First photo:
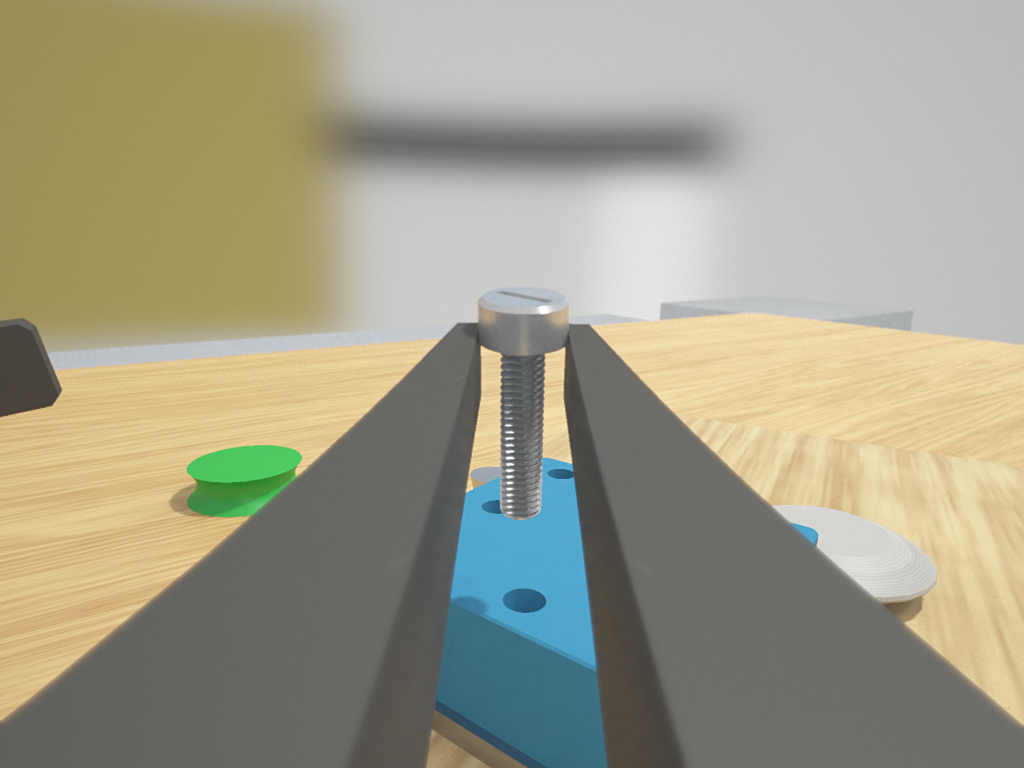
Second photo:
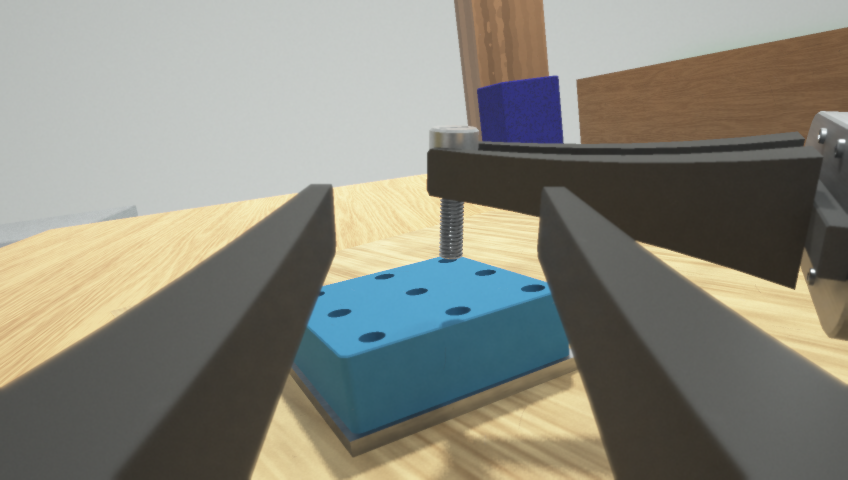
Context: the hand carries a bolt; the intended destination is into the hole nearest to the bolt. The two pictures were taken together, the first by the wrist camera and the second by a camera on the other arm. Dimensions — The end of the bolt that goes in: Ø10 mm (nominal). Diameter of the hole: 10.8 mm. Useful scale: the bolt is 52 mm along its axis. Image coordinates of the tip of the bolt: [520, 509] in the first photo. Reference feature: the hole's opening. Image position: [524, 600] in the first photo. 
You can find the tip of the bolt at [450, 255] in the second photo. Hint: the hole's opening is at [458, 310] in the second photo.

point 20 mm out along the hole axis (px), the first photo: [526, 525]
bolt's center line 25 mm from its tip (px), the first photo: [522, 413]
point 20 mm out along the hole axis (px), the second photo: [452, 265]
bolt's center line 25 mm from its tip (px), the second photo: [452, 195]
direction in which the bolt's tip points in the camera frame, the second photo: [-0.01, 0.96, 0.30]
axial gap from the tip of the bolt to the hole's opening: 0.024 m
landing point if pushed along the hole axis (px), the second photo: [457, 312]
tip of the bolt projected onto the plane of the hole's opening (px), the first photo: [518, 601]
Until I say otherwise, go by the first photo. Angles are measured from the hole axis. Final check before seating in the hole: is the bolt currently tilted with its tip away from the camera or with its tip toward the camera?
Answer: It is tilted with its tip 9° away from the camera.
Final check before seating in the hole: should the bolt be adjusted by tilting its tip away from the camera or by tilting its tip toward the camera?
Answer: It should be adjusted by tilting its tip 9° toward the camera.
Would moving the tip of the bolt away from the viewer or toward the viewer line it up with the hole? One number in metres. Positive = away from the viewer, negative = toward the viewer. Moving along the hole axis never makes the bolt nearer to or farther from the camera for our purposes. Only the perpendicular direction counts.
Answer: +0.001
